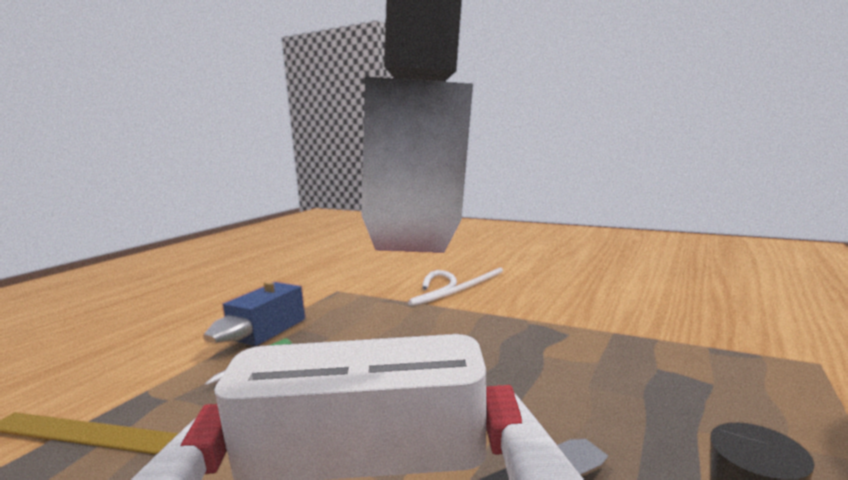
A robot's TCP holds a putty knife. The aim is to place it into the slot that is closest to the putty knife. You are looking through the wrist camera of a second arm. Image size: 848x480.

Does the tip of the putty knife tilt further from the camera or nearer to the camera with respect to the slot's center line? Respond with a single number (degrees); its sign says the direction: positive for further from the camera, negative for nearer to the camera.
0
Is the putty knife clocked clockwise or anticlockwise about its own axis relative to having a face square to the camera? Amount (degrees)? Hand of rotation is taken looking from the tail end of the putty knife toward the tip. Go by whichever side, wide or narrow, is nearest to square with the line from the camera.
3° anticlockwise
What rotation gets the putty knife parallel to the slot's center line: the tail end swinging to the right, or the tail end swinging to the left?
left
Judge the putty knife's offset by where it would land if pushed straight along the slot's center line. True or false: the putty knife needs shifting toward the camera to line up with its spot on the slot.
True
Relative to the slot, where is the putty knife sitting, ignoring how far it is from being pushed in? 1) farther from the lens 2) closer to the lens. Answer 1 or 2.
1
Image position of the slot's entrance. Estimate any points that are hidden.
(417, 366)
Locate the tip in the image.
(409, 251)
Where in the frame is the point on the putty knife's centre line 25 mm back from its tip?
(416, 137)
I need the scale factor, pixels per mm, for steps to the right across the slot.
4.2
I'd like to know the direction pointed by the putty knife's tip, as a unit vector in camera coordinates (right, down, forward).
[-0.06, 0.95, 0.30]
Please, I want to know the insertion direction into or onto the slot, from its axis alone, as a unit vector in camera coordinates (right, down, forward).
[0.05, 0.95, 0.30]
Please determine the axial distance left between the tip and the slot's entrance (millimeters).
27.8
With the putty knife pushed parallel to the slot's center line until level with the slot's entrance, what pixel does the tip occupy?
(416, 360)
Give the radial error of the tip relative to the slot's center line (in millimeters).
2.5
